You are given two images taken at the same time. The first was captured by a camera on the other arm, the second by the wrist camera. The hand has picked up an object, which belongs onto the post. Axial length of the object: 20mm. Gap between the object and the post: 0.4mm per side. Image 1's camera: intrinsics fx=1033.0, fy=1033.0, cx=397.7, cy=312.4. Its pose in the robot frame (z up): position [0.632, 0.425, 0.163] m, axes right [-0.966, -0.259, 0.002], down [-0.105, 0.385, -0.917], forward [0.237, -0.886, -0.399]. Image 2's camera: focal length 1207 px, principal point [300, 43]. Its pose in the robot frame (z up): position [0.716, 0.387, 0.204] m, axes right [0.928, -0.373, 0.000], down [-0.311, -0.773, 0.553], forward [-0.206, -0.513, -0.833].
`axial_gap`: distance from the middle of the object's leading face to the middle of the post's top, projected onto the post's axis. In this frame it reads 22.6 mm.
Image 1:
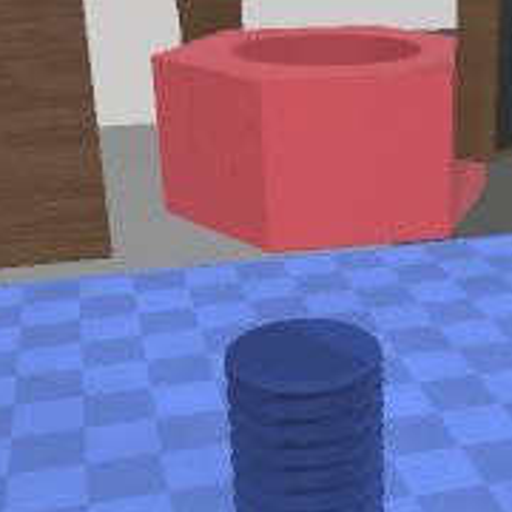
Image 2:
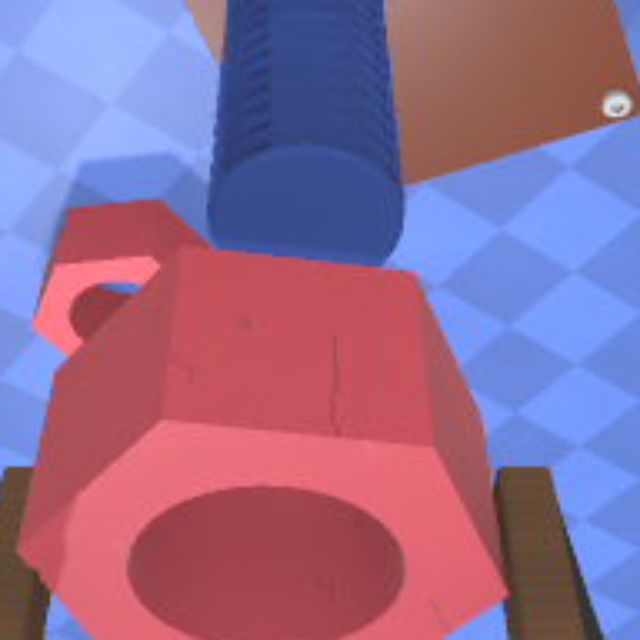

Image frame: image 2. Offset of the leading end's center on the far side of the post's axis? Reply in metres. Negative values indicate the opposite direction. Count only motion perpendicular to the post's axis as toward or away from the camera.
0.0025
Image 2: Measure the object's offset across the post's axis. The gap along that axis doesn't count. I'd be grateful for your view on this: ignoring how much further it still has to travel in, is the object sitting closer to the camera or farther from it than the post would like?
farther
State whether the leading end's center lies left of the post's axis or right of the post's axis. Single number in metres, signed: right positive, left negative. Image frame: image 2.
-0.0037
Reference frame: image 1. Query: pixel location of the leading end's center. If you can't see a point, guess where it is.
[330, 200]
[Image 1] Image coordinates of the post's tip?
[303, 348]
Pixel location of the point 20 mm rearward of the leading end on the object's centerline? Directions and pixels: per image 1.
[326, 51]
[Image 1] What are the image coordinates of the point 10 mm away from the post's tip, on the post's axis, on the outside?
[301, 284]
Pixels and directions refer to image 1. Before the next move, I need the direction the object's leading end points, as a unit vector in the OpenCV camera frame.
[0.00, 0.92, 0.40]
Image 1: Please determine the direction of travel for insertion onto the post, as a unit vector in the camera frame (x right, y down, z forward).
[0.00, 0.92, 0.40]
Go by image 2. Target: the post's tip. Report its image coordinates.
[306, 225]
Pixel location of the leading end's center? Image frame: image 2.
[271, 391]
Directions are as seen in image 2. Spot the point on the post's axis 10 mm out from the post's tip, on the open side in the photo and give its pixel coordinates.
[306, 286]
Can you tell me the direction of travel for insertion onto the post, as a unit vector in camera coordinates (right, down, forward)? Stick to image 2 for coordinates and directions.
[0.00, -0.55, 0.83]
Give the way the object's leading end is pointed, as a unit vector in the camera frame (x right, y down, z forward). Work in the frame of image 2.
[0.00, -0.55, 0.83]
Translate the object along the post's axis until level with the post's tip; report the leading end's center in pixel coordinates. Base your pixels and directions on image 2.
[274, 241]
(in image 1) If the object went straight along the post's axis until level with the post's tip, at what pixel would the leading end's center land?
[334, 349]
